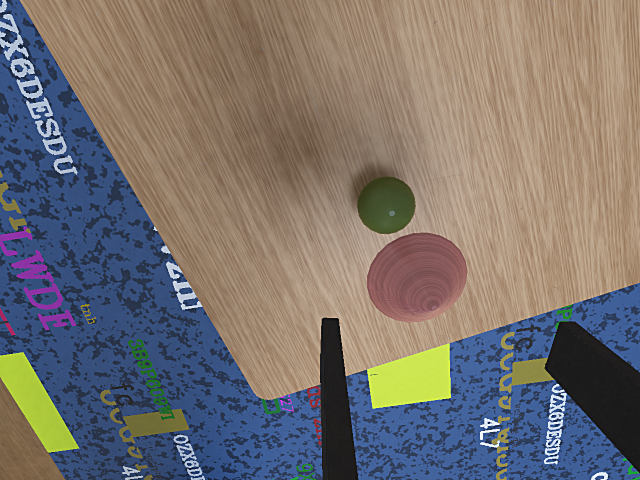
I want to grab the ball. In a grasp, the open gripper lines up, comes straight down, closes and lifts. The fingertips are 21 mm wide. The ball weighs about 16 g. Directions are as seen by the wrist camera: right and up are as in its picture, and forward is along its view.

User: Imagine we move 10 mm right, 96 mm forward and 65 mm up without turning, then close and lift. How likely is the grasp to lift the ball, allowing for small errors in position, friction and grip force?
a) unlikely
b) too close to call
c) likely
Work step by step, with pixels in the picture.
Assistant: Open fingertips: (345, 192) and (461, 195)
Their height above the table: 20 mm
Way in: clear.
The fingers overlap it by 18 mm from their tips.
Width at the pads: 36 mm
Once gripped, the pads press on it about 10° from head-on.
Weight: about 16 g
Center of mass: (385, 205), 8 mm horizontally from the middle of where it's gripped
The pads can hold that.
Answer: c

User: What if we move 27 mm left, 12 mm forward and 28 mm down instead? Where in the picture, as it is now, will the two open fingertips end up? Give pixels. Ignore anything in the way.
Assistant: (265, 404) and (458, 405)

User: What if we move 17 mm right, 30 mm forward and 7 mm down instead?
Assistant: (373, 336) and (541, 338)

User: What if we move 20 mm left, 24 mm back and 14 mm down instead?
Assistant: (269, 417) and (537, 419)

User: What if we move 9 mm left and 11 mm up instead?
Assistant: (310, 310) and (522, 313)

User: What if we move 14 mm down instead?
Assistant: (336, 380) and (548, 383)

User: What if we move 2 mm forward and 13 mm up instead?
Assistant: (337, 301) and (545, 304)

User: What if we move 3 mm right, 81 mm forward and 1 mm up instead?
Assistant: (334, 296) and (460, 298)
